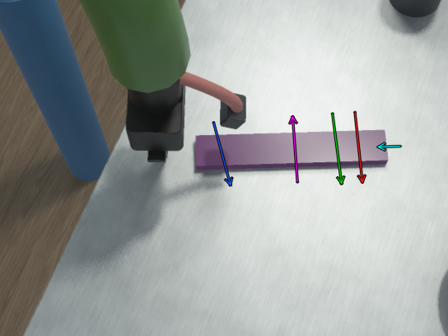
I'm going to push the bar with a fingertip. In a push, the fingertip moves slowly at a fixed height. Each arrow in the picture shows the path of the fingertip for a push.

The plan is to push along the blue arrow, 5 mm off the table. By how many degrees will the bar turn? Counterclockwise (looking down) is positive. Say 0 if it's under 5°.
28
